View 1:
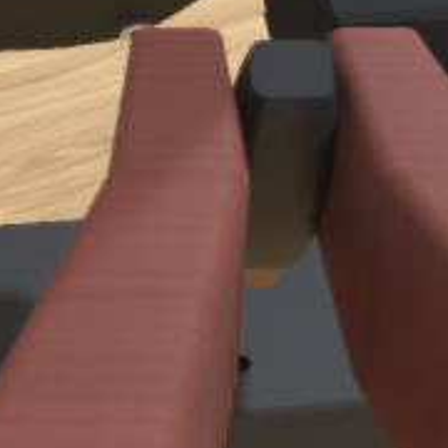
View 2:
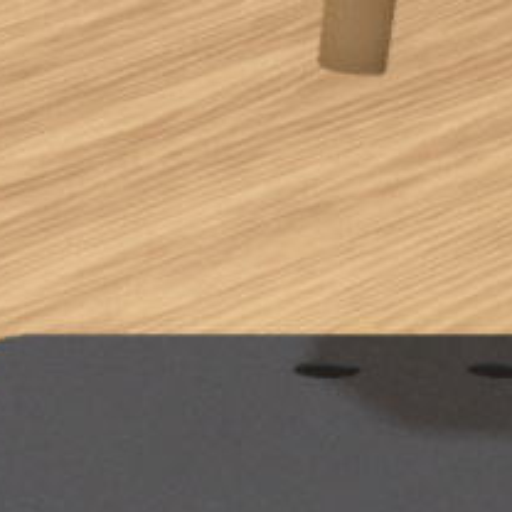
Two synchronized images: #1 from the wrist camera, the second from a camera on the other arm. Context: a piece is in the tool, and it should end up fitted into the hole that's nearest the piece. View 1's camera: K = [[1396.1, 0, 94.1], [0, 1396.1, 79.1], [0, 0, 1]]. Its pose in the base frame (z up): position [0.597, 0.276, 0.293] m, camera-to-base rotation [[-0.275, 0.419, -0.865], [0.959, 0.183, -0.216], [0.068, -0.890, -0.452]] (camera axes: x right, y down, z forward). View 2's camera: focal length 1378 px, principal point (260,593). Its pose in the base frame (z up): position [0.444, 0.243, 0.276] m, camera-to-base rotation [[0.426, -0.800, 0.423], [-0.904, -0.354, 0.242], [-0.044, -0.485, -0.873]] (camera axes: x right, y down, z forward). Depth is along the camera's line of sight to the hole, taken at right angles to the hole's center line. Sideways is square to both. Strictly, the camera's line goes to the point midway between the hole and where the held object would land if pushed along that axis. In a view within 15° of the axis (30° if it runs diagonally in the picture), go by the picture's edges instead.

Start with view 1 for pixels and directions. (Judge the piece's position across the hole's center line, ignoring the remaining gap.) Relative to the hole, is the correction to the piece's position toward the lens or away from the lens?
Away from the lens
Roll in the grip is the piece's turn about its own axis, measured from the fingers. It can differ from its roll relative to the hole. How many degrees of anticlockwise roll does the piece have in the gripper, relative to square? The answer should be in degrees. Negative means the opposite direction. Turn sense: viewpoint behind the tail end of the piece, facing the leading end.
0
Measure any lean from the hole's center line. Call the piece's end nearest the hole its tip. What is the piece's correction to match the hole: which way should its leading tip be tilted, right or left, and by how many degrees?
Left, 5 degrees
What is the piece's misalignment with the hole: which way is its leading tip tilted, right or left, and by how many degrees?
Right, 5 degrees
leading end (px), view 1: (255,279)
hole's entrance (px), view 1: (230,363)
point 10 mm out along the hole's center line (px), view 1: (248,311)
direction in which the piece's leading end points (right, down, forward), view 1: [0.00, 0.64, 0.77]
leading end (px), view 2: (351,69)
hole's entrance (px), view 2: (327,369)
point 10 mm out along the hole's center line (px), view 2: (332,206)
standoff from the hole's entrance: 17 mm
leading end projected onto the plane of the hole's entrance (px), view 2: (340,363)
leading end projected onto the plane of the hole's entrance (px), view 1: (223,372)
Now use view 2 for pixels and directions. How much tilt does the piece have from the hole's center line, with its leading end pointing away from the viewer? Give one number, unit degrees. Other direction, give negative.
2
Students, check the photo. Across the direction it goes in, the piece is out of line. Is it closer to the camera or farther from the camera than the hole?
Farther
